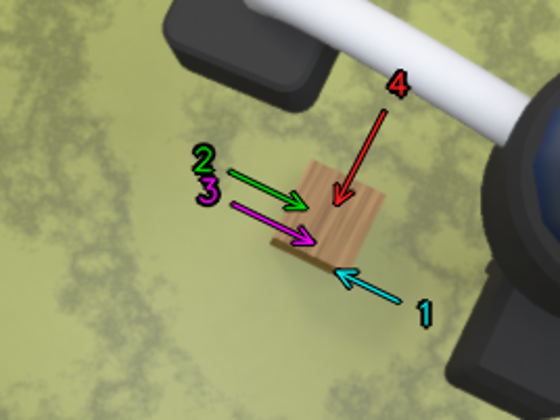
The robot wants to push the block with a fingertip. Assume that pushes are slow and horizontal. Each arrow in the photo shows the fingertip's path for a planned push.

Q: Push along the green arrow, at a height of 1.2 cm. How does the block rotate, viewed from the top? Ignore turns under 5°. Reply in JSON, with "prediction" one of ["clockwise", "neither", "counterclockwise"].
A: {"prediction": "neither"}
